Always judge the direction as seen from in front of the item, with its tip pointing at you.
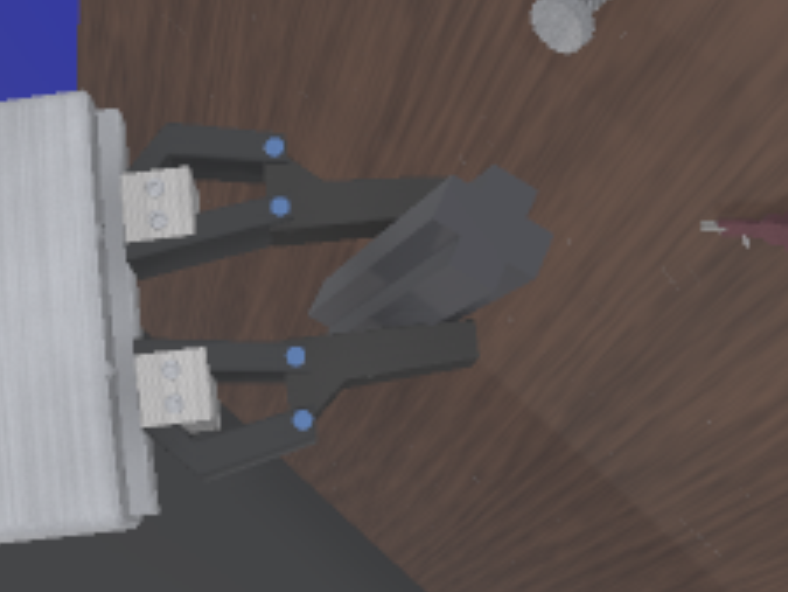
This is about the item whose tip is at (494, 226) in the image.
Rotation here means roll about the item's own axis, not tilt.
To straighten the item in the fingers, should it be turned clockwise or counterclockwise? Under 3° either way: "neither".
counterclockwise
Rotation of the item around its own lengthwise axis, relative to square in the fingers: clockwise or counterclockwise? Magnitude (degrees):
32° clockwise
